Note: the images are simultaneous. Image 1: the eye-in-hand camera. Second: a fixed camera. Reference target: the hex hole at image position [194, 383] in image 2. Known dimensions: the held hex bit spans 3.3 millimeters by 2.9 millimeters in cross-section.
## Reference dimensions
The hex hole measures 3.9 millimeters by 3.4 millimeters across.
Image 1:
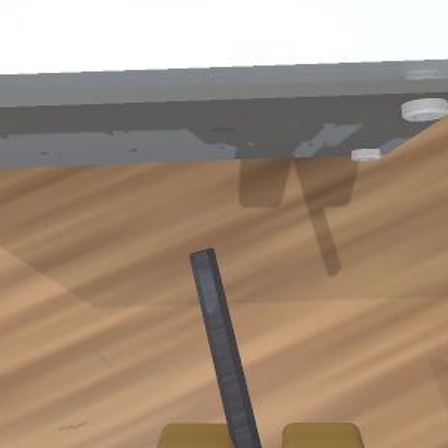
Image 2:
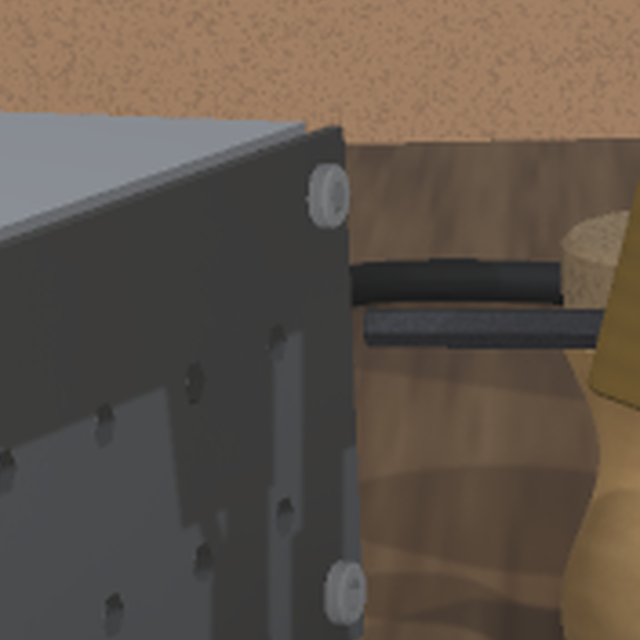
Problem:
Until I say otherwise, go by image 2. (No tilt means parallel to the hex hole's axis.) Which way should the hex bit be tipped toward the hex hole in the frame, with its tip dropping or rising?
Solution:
rising

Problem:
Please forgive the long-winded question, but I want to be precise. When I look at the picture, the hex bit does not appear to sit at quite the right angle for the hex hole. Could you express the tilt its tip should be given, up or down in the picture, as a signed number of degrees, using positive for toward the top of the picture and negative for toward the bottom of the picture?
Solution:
+4°

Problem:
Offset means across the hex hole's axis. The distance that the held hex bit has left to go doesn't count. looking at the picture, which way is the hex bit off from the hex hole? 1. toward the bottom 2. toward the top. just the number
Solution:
2

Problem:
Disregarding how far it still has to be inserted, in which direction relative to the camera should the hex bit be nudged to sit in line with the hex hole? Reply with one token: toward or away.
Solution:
away

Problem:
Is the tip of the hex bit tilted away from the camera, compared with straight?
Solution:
No

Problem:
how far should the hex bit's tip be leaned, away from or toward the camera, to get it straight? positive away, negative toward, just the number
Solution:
+13°

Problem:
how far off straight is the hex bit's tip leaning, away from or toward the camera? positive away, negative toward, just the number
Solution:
-13°
